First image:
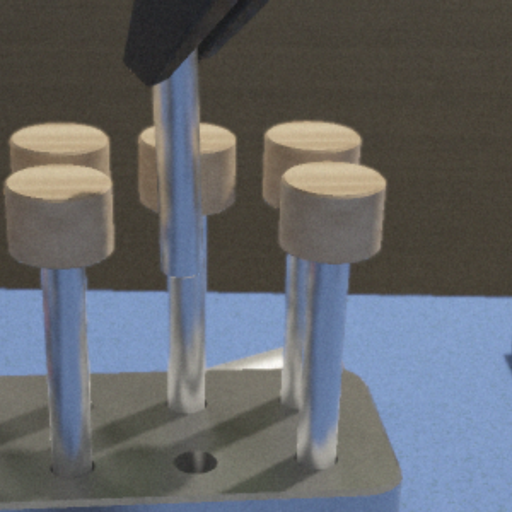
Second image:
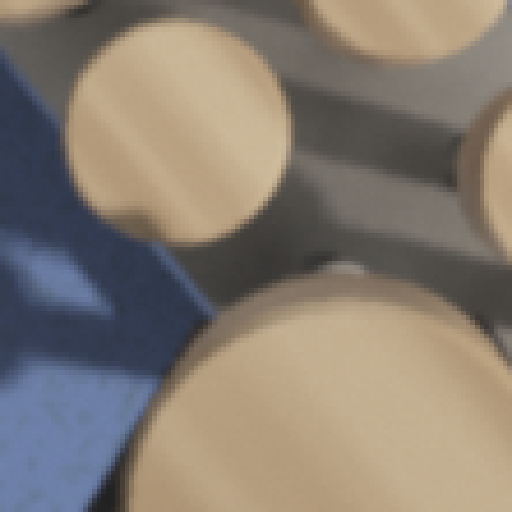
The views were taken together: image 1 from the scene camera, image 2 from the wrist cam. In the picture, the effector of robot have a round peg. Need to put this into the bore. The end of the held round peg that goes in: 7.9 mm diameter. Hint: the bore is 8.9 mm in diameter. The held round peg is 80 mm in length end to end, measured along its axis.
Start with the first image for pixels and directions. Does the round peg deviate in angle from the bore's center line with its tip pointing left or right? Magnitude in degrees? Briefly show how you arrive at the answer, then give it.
Tip at [182, 270]
30 mm back along its center line: [176, 112]
If it were straight, that would be at [182, 109]
The difference has a component of 6.1 px left
At about 5.79 px/mm, that's 6.1 / 5.79 = 1.1 mm
Its tail end leans asin(1.1 / 30) = 2° that way, so its tip points right
Answer: Right, 2°
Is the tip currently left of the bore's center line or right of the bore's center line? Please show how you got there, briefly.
Tip at [182, 270], bore at [195, 462]
Gap along the axis ≈ 40.9 mm
Pushed straight in, it lands at [182, 459]
Its miss has a component of 13.0 px left
Scale that way ≈ 4.97 px/mm
Offset = 13.0 / 4.97 = 2.6 mm
Answer: Left
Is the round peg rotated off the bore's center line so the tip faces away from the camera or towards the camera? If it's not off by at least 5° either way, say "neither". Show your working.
Tip at [182, 270]
30 mm back along its center line: [176, 112]
If it were straight, that would be at [182, 109]
The difference has a component of 2.7 px towards the camera
At about 1.71 px/mm, that's 2.7 / 1.71 = 1.6 mm
Its tail end leans asin(1.6 / 30) = 3° that way, so its tip points away from the camera
Answer: neither
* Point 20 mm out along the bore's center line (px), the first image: [196, 373]
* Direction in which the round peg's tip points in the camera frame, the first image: [0.01, 0.82, 0.57]
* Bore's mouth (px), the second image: [322, 288]
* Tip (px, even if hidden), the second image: [340, 303]
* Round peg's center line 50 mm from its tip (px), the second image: [341, 395]
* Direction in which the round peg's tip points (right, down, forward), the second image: [0.07, -0.09, 0.99]
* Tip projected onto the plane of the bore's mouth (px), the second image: [318, 265]
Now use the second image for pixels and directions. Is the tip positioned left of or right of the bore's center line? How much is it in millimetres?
Left, 0.5 mm
